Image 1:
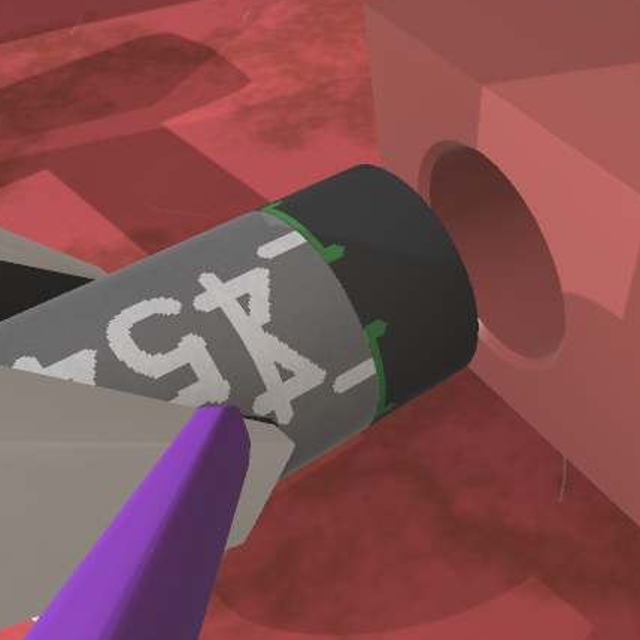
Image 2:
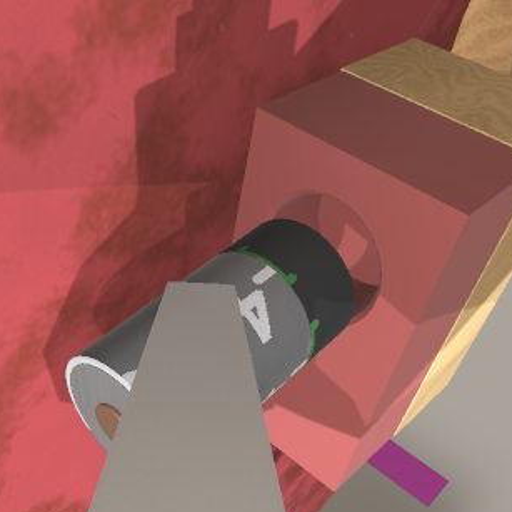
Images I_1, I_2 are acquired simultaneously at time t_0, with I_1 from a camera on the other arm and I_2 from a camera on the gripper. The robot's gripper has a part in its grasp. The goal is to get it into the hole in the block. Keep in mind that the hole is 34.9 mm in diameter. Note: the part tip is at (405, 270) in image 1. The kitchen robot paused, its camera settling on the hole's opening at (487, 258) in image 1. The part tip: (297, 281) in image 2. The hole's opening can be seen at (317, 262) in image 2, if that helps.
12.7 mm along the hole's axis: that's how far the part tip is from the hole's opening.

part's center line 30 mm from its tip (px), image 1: (216, 368)
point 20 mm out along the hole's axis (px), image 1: (370, 313)
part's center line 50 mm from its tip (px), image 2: (155, 395)
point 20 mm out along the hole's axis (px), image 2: (268, 294)
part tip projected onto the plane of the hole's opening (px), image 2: (327, 261)
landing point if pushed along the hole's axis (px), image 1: (478, 236)
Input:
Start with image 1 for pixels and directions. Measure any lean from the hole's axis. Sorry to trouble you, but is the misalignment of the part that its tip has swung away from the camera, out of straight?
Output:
Yes
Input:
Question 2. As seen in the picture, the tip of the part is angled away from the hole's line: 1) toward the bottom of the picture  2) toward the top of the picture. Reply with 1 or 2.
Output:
2
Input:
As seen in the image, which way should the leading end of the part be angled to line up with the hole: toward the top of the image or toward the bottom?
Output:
bottom
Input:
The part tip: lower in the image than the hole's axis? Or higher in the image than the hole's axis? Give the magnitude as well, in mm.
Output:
higher, 4 mm
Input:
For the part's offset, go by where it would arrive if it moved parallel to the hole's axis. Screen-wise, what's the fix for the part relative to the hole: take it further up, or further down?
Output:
Take it further down on the screen.
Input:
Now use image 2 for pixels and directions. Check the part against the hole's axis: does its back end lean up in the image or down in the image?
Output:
down
